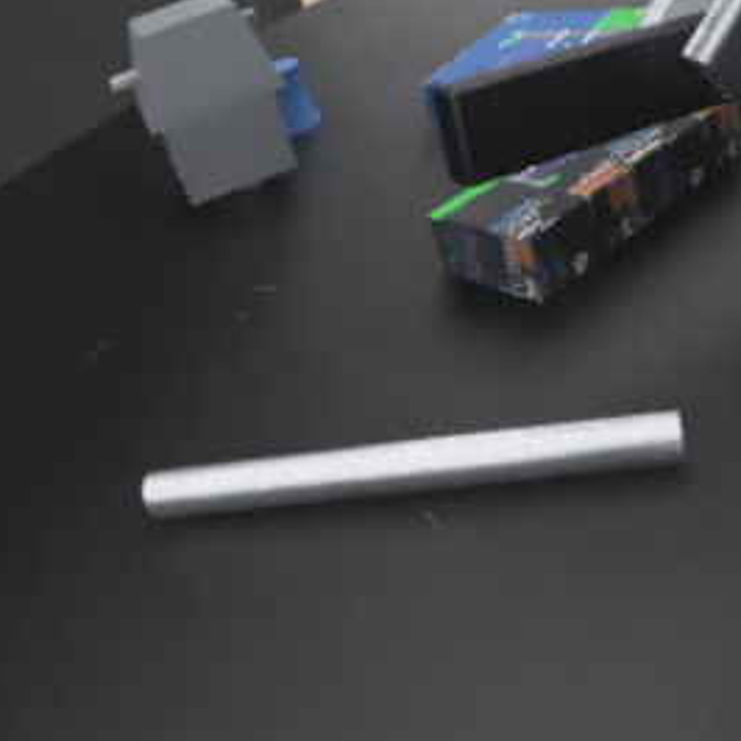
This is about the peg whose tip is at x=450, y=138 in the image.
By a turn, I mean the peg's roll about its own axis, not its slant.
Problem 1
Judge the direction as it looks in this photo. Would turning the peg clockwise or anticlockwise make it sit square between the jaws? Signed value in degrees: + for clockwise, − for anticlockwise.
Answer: 11.0
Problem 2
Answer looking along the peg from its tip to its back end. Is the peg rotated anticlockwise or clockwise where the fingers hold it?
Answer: Anticlockwise
